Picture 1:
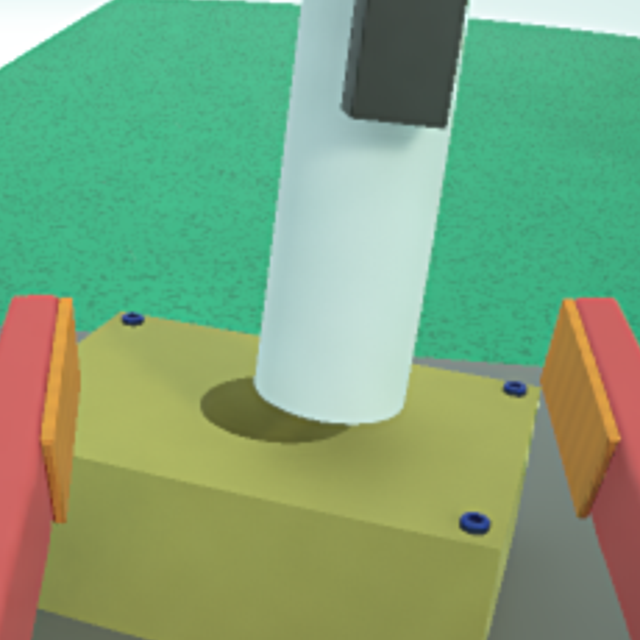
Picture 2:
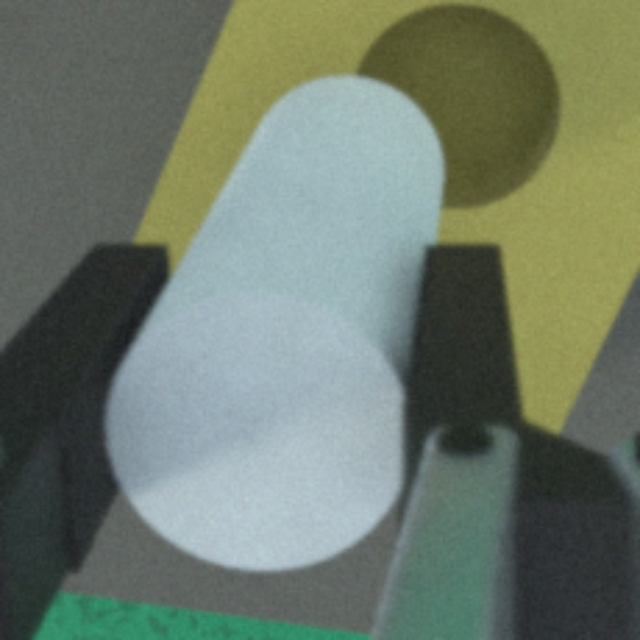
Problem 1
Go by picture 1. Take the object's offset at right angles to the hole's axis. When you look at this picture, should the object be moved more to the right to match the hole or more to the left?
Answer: left
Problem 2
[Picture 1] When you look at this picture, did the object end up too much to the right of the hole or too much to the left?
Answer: right
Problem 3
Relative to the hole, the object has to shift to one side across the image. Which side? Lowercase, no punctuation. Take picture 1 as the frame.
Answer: left
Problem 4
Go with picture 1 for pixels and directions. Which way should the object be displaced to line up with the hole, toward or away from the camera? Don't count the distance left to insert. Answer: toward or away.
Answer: away
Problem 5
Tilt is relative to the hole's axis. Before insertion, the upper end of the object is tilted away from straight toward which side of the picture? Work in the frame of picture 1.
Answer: Right
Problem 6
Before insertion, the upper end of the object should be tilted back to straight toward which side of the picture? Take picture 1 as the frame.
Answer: Left
